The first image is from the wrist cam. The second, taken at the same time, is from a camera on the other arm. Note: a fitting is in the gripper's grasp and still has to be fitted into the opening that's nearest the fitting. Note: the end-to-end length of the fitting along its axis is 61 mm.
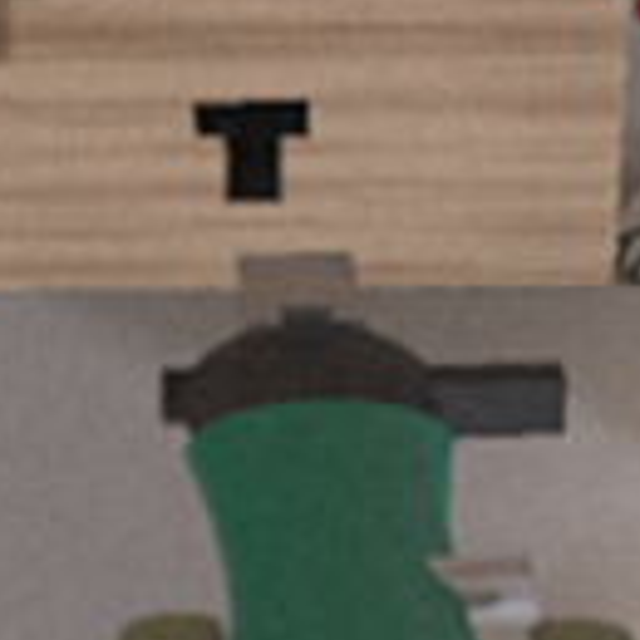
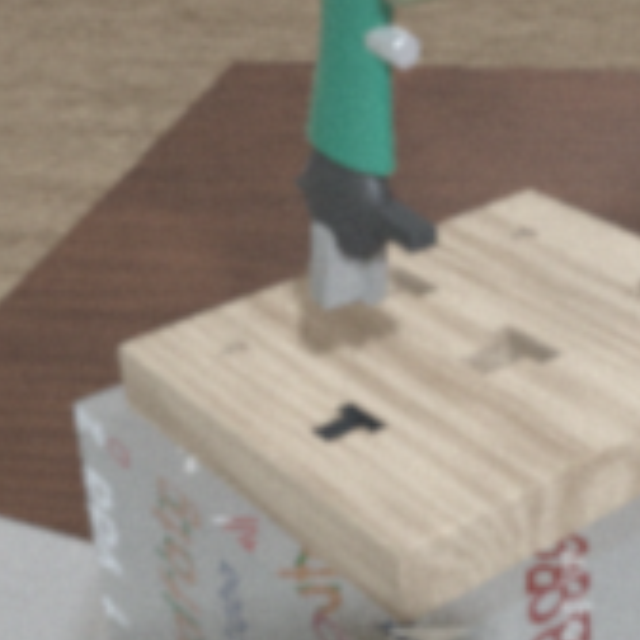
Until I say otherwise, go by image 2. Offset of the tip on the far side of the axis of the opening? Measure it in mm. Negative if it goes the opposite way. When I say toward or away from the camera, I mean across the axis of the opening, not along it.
-3.2

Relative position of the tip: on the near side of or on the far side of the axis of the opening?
near side

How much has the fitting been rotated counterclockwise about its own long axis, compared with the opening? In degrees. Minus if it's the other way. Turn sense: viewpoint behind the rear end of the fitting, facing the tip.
-1

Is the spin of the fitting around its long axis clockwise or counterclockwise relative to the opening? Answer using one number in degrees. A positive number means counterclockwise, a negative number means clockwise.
-1

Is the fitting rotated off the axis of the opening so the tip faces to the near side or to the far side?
far side
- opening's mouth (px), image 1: (252, 152)
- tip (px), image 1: (293, 302)
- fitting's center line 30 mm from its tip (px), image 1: (335, 546)
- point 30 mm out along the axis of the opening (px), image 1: (237, 372)
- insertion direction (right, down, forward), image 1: [0.02, -0.51, 0.86]
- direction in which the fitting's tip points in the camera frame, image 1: [-0.07, -0.45, 0.89]
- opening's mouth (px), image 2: (344, 425)
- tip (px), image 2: (343, 296)
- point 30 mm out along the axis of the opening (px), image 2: (328, 210)
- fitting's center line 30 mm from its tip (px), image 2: (353, 65)
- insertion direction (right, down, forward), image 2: [0.04, 0.93, 0.37]
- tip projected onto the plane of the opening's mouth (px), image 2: (353, 437)
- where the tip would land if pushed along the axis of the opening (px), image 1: (298, 163)

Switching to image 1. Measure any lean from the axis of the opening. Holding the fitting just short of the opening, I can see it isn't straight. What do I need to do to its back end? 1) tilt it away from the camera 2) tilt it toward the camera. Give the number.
1

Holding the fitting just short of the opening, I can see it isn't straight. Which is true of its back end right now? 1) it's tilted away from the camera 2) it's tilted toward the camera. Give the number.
2
